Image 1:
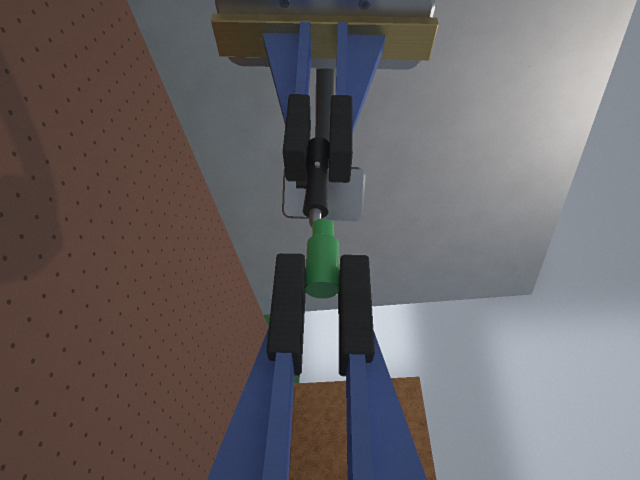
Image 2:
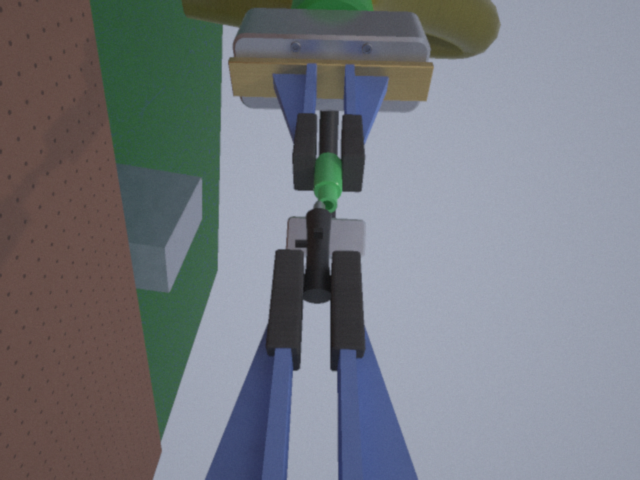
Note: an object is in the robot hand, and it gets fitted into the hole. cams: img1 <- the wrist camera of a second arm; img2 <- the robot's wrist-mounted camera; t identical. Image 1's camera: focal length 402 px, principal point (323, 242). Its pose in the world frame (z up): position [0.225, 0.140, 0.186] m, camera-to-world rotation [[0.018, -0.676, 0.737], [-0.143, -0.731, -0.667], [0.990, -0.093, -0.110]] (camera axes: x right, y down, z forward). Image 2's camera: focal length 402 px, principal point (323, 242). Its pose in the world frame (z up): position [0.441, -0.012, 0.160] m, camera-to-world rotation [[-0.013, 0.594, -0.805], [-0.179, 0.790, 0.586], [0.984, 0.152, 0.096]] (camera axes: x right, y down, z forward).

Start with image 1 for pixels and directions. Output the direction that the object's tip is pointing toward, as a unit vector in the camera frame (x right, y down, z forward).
[-0.03, 0.86, -0.51]
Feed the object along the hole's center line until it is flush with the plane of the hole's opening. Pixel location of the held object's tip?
(314, 227)
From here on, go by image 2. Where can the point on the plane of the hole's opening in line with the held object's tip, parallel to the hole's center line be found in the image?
(319, 202)
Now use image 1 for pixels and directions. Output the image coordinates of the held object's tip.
(314, 227)
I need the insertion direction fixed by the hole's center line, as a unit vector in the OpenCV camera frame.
[-0.02, 0.80, -0.60]
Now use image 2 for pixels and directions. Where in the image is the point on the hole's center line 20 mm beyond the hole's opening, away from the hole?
(326, 249)
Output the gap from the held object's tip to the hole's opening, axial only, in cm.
0.03 cm
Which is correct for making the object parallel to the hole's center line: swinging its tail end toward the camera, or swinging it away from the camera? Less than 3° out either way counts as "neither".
toward
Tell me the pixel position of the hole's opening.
(327, 205)
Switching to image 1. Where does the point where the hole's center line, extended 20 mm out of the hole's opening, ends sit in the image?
(324, 181)
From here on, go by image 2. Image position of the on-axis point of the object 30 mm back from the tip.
(317, 279)
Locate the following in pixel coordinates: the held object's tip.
(319, 202)
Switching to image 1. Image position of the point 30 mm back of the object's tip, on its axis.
(318, 157)
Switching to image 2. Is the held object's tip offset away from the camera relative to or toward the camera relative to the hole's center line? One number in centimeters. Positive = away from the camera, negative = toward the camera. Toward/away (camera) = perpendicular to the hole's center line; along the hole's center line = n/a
-0.13
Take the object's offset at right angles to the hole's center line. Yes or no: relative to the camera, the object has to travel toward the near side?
No
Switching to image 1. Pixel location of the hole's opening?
(323, 225)
